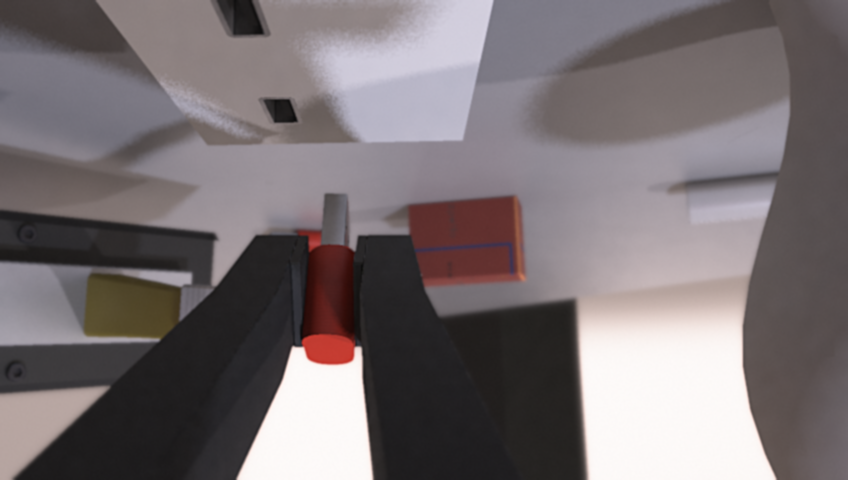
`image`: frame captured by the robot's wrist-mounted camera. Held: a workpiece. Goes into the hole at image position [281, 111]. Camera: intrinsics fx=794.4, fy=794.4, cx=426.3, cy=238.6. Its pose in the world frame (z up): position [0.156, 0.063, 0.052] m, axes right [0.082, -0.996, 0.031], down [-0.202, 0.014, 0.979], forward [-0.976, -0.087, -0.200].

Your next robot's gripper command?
Tilt the workpiece's back end 4.1 degrees to the right and 18.4 degrees away from the viewer, pivoting on its tip. Move the workpiece 11 mm to the left and 14 mm toward the viewer. Then slide it straight in.
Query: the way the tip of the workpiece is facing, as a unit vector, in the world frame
[-0.32, -0.05, -0.95]
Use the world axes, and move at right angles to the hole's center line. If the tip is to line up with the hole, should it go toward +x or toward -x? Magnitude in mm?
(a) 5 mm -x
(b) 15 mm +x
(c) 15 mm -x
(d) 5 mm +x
b
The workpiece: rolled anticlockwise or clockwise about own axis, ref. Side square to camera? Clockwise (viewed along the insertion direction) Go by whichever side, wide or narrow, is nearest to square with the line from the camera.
anticlockwise
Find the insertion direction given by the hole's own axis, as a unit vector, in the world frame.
[0.00, 0.00, -1.00]
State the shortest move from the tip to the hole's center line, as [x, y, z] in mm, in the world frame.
[14.7, 9.8, 0.0]
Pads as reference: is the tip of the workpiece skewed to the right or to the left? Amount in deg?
right, 0.7 degrees
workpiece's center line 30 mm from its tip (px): (329, 349)
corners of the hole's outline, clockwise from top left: (262, 99), (289, 98), (298, 122), (273, 122)
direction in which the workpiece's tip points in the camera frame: [0.00, -0.86, 0.51]
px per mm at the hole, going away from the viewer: 2.0
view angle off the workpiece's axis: 57.7 degrees
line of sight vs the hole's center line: 69.3 degrees
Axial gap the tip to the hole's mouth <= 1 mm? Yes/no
no
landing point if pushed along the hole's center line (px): (337, 137)
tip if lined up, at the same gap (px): (281, 190)
